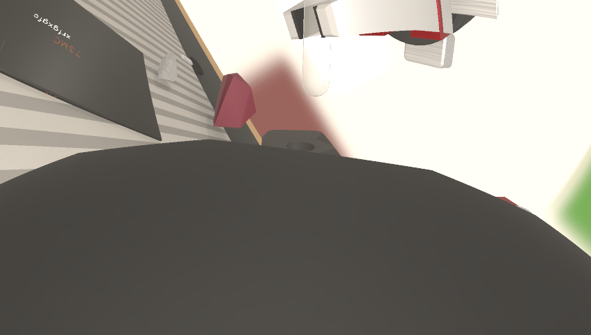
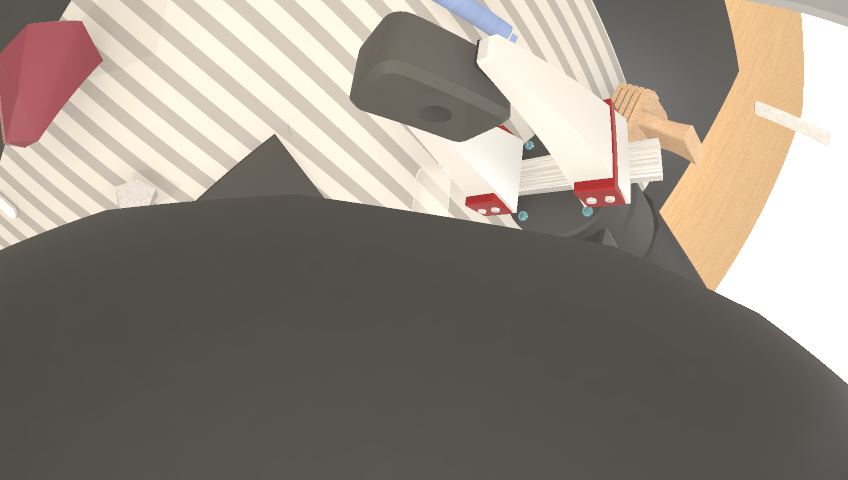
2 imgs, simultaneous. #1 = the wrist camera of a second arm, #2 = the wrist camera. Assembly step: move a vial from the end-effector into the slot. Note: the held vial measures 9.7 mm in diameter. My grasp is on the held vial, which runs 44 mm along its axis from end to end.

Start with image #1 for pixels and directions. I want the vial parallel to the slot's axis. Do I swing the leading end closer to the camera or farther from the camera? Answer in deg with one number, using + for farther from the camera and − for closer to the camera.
0
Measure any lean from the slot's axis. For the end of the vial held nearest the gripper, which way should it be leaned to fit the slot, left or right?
right
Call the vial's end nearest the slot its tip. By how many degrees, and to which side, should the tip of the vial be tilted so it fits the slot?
2° to the left
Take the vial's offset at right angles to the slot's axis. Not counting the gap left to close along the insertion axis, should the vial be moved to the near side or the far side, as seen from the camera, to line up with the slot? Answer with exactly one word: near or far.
near
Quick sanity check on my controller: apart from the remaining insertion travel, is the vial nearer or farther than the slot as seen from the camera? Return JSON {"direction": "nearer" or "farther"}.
{"direction": "farther"}
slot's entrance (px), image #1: (300, 146)
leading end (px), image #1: (315, 96)
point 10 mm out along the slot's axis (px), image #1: (302, 119)
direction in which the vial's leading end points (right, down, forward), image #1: [-0.02, 0.92, 0.40]
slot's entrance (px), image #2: (435, 114)
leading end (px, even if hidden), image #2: (434, 164)
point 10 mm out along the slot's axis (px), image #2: (432, 143)
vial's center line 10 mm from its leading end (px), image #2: (431, 198)
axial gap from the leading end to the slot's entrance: 18.5 mm
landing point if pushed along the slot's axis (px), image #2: (439, 107)
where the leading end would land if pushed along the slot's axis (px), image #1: (311, 145)
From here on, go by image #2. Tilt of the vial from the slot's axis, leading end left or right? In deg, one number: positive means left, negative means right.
-1
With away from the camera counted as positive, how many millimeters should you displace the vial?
4.6 mm
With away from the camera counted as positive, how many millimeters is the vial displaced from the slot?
-4.6 mm
